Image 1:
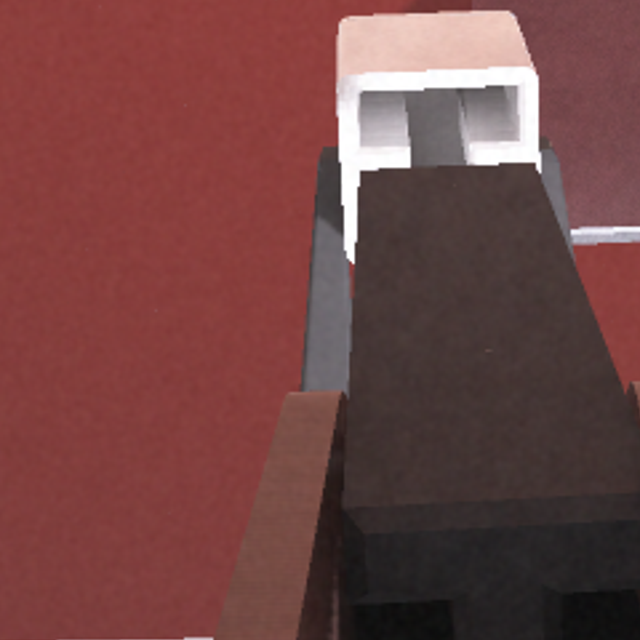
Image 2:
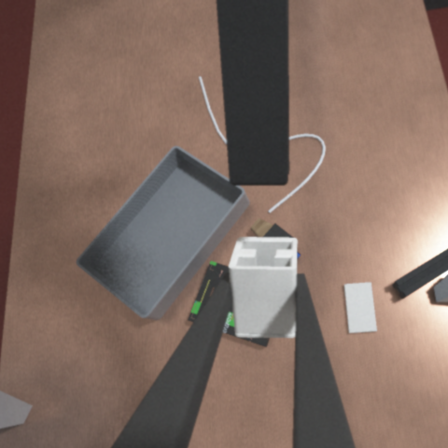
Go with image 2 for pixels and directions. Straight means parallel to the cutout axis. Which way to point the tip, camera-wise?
Away from the camera.
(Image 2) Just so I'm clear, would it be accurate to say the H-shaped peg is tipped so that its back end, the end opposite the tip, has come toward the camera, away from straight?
No
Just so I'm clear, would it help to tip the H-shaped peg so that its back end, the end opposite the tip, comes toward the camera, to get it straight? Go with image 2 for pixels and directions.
Yes
